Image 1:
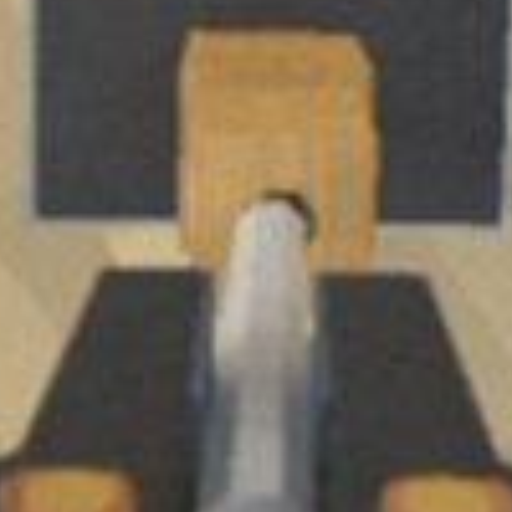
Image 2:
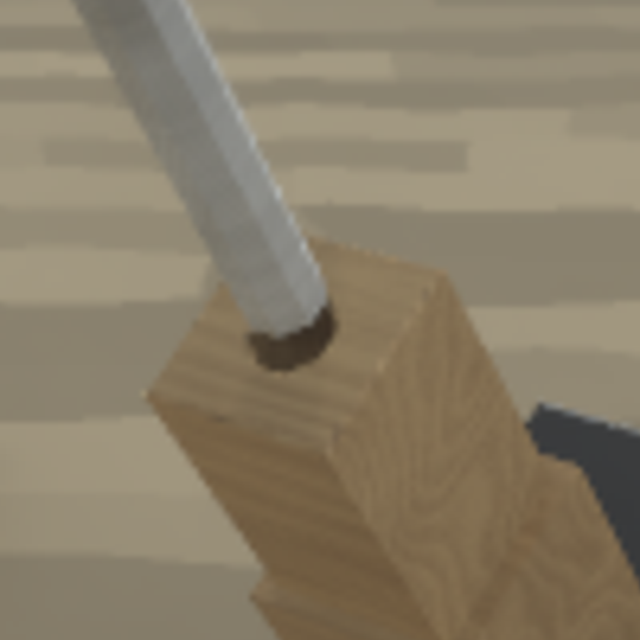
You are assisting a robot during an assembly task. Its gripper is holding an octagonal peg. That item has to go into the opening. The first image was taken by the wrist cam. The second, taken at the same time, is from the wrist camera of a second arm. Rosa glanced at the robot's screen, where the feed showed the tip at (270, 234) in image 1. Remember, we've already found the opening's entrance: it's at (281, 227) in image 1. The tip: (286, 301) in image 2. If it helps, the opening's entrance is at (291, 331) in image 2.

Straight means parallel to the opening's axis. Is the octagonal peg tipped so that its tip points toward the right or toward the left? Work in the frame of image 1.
Its tip points toward the right.
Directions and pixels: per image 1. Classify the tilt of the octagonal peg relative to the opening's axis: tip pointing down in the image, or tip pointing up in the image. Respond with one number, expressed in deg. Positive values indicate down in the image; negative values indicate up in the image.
1
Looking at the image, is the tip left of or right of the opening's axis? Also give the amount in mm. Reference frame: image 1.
left, 1.2 mm
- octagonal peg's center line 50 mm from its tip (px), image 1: (262, 397)
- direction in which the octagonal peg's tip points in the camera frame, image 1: [-0.01, -0.09, 1.00]
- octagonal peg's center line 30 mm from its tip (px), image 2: (152, 45)
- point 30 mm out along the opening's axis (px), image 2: (145, 89)
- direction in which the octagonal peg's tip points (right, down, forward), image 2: [0.39, 0.57, 0.72]
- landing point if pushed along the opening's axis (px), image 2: (297, 320)
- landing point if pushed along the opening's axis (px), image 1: (270, 227)
